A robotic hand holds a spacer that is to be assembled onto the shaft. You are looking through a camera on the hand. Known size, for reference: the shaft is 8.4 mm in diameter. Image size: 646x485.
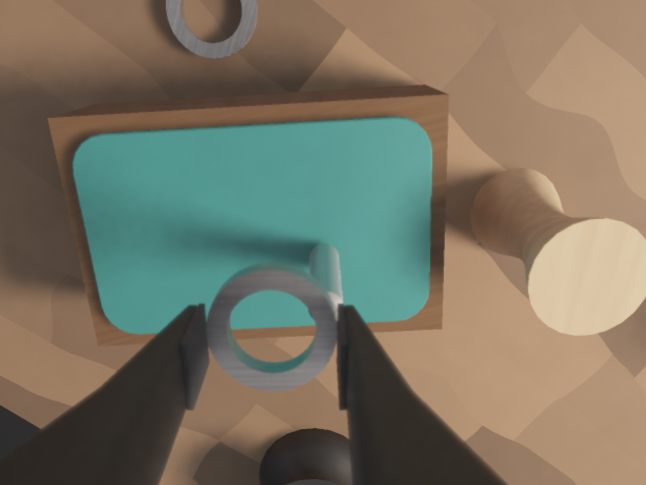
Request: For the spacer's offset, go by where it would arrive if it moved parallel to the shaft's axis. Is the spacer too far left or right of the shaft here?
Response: left

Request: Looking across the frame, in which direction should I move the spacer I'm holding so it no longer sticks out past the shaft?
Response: To the right.

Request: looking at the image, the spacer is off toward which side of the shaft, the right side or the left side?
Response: the left side

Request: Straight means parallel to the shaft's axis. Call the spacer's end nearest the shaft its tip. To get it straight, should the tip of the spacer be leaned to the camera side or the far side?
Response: Lean it 2.2° to the camera side.

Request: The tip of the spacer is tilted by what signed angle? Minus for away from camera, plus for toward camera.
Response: -2.2°

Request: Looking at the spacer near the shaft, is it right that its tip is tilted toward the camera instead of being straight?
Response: No
